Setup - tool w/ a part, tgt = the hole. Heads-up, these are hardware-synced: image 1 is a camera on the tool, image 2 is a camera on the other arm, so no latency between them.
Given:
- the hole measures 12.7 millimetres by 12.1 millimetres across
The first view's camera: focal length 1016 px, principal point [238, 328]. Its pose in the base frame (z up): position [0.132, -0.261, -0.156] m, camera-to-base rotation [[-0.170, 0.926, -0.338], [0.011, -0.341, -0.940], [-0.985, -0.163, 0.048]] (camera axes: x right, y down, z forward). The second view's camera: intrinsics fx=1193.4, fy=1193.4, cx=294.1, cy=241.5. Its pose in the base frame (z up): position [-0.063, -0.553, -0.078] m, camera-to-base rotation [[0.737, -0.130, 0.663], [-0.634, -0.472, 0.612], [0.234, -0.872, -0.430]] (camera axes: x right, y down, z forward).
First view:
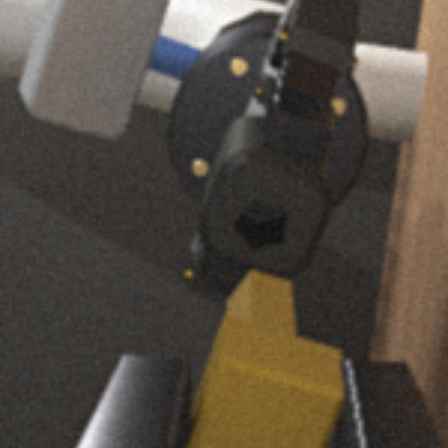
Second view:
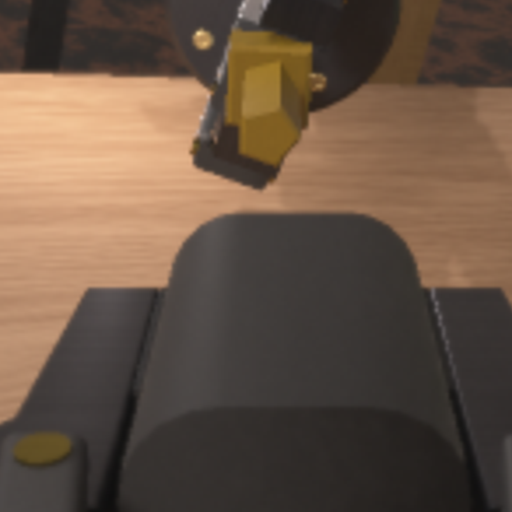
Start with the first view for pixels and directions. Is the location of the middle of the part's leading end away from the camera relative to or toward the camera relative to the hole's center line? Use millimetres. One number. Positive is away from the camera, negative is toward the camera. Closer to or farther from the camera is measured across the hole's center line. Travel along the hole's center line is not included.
-6.5
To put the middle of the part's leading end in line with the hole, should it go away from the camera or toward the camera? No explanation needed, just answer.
away
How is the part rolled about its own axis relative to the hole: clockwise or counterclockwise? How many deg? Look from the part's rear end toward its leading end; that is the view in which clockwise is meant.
counterclockwise, 3°
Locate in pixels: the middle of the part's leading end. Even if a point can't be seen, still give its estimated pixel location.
[262, 300]
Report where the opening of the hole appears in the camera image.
[262, 225]
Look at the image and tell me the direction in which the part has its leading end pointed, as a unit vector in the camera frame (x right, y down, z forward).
[0.02, -0.36, 0.93]
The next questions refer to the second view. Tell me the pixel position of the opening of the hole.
[310, 317]
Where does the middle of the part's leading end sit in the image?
[268, 136]
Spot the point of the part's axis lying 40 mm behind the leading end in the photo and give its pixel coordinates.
[269, 80]
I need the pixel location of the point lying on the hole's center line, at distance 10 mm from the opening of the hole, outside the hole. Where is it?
[309, 282]
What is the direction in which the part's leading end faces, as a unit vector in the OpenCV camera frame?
[0.02, 0.36, -0.93]
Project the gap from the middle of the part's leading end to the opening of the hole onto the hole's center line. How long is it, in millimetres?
66.9 mm
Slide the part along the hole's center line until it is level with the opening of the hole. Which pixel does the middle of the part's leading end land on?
[256, 302]
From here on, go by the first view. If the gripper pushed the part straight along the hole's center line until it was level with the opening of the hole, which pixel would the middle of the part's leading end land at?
[264, 198]
